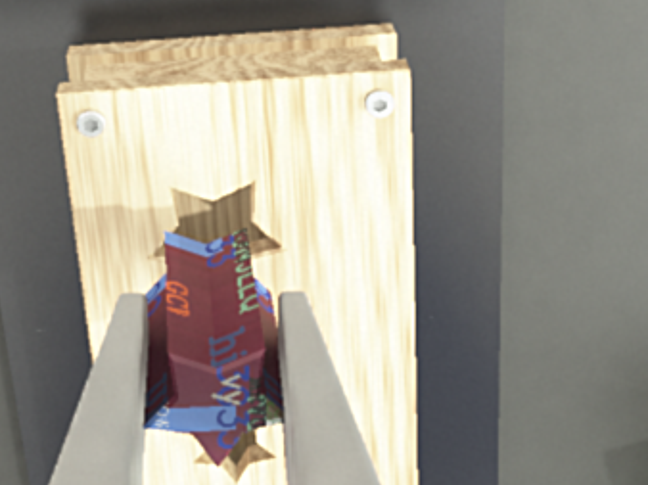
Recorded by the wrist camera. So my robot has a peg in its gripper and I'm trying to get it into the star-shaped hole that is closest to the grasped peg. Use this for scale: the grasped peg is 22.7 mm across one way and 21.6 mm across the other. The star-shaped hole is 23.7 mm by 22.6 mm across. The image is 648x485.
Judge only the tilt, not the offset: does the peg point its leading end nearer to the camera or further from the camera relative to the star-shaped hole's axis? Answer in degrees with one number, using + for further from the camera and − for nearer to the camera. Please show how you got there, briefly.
If it were straight, the peg would be seen about 36° from end-on
It's seen about 36° from end-on
Its back end leans 36 - 36 = 0°
Answer: 0
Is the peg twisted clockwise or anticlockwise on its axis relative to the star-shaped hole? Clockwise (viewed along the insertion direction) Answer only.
Clockwise
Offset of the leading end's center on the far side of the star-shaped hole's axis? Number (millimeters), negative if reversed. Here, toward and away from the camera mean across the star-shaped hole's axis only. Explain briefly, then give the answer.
Leading end at (206, 274), star-shaped hole at (215, 235)
Gap along the axis ≈ 8.5 mm
Pushed straight in, it lands at (205, 246)
Its miss has a component of 10.9 px further from the camera
Scale that way ≈ 4.74 px/mm
Offset = 10.9 / 4.74 = 2.3 mm
Answer: 2.3
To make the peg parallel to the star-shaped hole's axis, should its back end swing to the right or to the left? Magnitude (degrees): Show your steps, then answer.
Leading end at (206, 274)
30 mm back along its center line: (216, 397)
If it were straight, that would be at (206, 398)
The difference has a component of 10.3 px to the right
At about 6.75 px/mm, that's 10.3 / 6.75 = 1.5 mm
Its back end leans asin(1.5 / 30) = 3° that way, so its leading end points to the left
Answer: Left, 3 deg
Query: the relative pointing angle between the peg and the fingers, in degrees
3 deg
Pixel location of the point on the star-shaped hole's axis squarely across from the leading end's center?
(215, 263)
